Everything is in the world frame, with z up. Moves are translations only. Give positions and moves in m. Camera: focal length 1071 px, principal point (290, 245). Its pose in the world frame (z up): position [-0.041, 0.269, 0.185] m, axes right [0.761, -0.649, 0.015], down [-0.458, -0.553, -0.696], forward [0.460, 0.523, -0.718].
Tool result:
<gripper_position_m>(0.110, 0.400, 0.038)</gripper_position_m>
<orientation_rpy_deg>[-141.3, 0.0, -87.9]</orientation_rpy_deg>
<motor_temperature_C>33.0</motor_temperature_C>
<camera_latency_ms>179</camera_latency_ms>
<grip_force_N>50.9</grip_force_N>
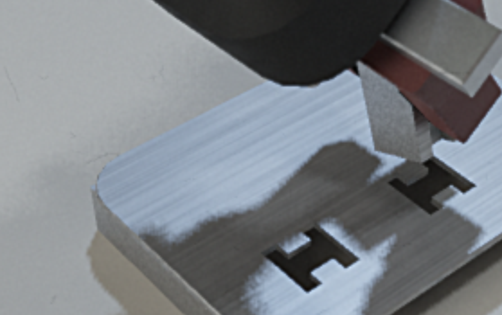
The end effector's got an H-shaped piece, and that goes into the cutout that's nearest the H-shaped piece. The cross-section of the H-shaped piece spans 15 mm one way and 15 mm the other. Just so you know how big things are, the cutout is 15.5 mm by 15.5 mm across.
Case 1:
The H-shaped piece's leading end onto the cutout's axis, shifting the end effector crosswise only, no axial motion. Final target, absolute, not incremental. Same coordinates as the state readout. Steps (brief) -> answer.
Now at (0.110, 0.400, 0.038)
Move by (0.000, -0.005, 0.000)
x: 0.110 + 0.000 = 0.110
y: 0.400 - 0.005 = 0.395
z: 0.038 + 0.000 = 0.038
Answer: (0.110, 0.395, 0.038)
